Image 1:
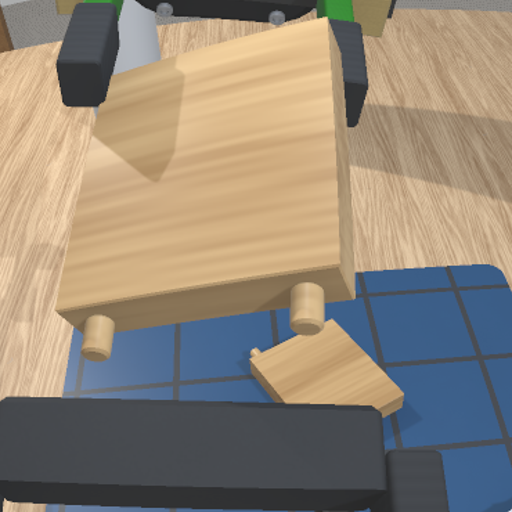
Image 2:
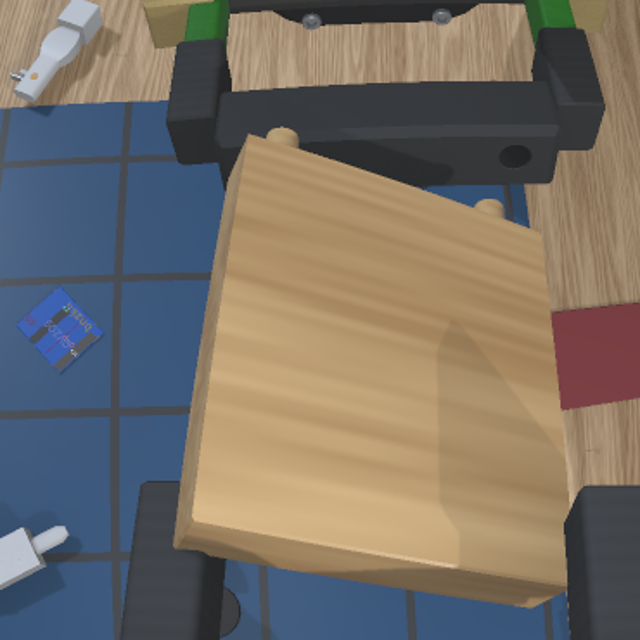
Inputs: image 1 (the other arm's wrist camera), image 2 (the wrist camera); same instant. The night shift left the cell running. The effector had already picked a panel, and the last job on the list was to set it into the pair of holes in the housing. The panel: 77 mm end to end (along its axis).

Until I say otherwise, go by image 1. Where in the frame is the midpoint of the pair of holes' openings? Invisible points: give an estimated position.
(166,411)

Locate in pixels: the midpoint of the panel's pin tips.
(193,343)

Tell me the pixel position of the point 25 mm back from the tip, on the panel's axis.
(204,231)

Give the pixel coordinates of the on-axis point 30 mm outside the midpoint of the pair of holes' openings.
(172,272)

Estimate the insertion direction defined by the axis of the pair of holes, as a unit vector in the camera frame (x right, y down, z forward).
[-0.02, 0.94, -0.35]

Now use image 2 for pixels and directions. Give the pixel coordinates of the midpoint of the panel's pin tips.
(389,172)

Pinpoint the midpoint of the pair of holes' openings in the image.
(410,159)

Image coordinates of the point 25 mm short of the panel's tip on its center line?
(388,274)

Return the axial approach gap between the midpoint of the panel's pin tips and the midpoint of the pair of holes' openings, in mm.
10.7 mm

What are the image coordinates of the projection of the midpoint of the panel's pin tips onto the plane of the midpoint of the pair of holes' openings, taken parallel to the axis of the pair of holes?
(387,135)

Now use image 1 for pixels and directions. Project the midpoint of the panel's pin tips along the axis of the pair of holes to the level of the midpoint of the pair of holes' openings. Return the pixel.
(192,398)

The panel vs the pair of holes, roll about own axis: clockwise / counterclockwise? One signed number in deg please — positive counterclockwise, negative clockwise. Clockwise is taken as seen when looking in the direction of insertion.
-25

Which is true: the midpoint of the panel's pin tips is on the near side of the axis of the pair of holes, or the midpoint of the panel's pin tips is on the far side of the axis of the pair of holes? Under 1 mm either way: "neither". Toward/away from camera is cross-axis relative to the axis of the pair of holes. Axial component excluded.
Near side

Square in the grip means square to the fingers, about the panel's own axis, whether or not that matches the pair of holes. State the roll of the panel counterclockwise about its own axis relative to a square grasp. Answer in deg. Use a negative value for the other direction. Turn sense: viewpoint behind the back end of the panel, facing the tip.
-25

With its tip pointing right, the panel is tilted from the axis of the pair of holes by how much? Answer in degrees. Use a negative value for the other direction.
-3

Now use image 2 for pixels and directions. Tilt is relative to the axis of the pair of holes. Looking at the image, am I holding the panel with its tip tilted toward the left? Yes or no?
No

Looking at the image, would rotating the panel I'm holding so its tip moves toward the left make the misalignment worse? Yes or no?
No
